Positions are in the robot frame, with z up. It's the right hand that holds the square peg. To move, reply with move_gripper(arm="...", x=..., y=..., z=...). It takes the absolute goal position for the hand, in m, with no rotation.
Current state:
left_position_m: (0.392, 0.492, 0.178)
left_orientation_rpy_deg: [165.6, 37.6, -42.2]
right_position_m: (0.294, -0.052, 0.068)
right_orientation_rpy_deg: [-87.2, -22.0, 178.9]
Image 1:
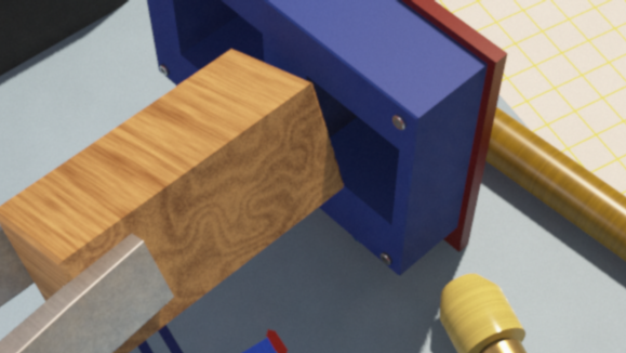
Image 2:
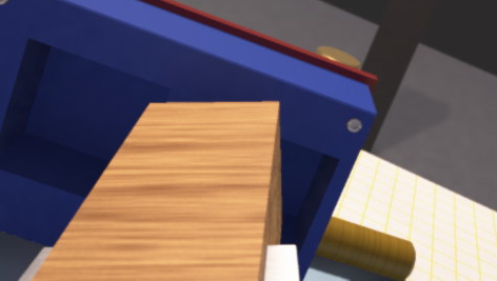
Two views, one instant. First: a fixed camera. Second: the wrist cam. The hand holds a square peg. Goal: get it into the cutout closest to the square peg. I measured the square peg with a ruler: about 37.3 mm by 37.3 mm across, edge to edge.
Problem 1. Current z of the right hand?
0.068
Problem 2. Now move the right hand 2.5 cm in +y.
move_gripper(arm="right", x=0.294, y=-0.027, z=0.068)
